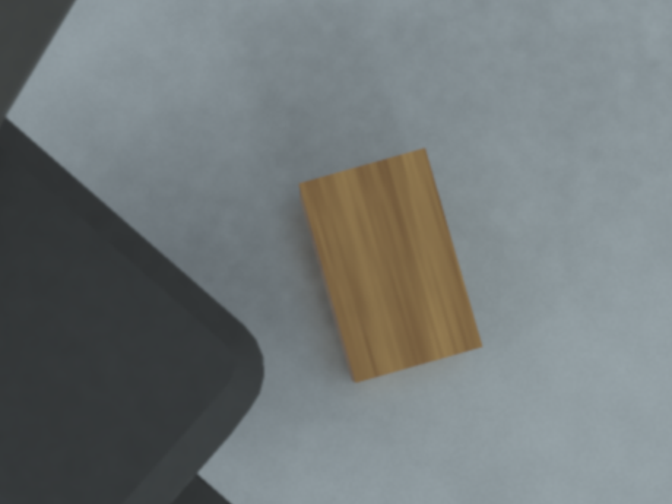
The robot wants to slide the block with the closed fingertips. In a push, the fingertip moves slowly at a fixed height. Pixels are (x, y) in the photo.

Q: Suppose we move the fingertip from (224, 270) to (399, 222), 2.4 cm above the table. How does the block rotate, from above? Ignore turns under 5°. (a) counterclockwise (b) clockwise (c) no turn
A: b
